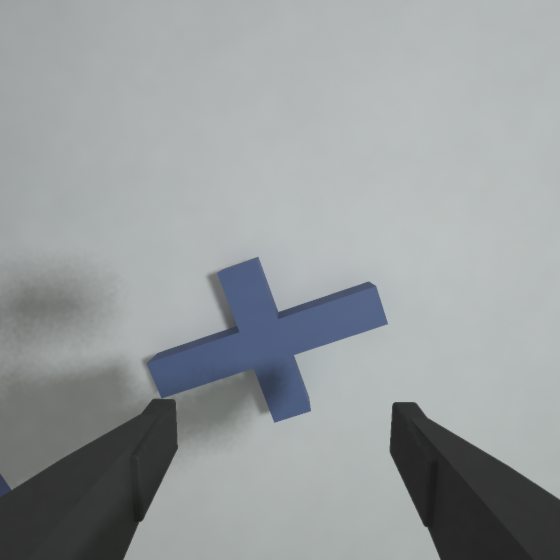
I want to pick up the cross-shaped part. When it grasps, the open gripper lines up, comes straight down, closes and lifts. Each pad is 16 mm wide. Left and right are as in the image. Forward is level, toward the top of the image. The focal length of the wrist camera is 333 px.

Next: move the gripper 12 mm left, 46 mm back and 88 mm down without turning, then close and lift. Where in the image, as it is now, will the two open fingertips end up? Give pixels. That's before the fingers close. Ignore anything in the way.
(207, 410) and (323, 411)

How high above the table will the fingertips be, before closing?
7 mm

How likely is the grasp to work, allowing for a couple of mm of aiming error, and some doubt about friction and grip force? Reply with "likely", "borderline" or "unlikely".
likely

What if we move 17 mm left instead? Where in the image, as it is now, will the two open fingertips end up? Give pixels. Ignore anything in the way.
(129, 424) and (341, 427)

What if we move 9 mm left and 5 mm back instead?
(150, 436) and (362, 439)

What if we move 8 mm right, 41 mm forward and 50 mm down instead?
(223, 282) and (379, 284)

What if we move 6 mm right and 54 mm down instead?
(223, 362) and (369, 364)

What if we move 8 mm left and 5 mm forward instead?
(153, 412) and (367, 415)

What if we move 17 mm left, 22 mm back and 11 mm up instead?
(117, 507) and (345, 511)

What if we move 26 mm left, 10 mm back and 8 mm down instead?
(117, 435) and (312, 438)

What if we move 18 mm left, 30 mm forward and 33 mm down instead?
(157, 315) and (328, 317)
